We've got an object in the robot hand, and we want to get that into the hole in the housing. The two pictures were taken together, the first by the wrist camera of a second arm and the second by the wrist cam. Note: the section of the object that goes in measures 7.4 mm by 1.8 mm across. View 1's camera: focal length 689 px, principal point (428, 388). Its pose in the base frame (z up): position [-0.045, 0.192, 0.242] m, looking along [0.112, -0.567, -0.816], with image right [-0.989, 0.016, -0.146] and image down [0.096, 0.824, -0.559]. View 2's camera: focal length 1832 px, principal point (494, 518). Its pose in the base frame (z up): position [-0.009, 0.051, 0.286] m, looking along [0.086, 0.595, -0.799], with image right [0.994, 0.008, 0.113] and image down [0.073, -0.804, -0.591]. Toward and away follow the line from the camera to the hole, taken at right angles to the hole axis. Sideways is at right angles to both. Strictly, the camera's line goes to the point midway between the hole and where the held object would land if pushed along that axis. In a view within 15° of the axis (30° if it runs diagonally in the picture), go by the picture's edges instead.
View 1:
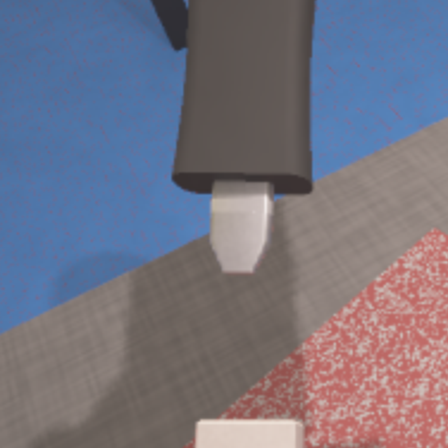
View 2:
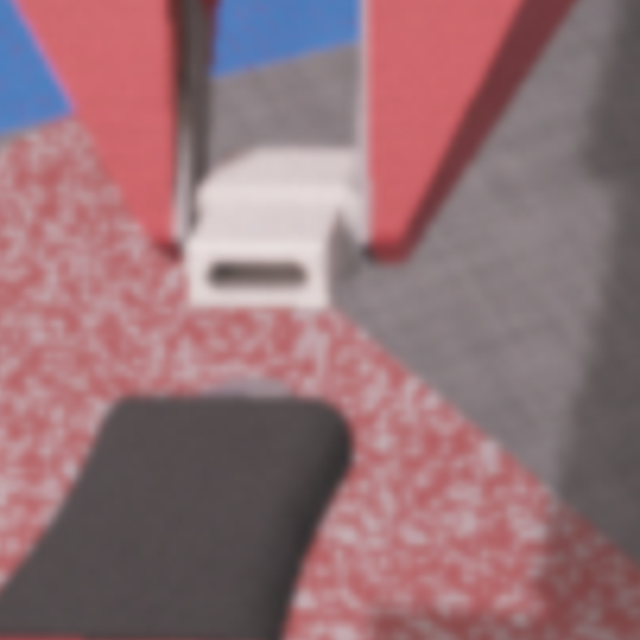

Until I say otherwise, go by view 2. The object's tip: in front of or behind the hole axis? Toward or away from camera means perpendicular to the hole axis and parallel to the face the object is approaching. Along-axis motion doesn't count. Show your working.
View 2: leading end at (256, 383), hole at (257, 277)
View 1: leading end at (238, 272), hole at (251, 421)
Let g be the gap along the axis, d the offset away from view 2's camera, and s the offset to the right in view 2
s ≈ 3.2 mm
In view 2 it looks 6.5 mm out along the axis: 0.34 g + 0.94 d - 0.03 s = 6.5
In view 1 it looks 17.4 mm out along the axis: 1.0 g - 0.04 d - 0.04 s = 17.4
Solving: g = 17.6 mm, d = 0.7 mm
=> behind
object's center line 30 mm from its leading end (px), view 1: (251, 31)
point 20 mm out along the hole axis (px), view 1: (256, 246)
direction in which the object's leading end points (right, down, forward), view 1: [-0.02, 0.99, -0.10]
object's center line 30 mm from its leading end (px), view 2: (161, 579)
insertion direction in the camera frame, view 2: [0.03, -0.42, 0.91]
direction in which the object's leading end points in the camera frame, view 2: [0.06, -0.42, 0.90]
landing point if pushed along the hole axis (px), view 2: (290, 302)
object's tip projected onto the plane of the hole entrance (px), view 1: (234, 422)

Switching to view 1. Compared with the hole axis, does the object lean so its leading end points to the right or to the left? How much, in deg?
left, 1 degree
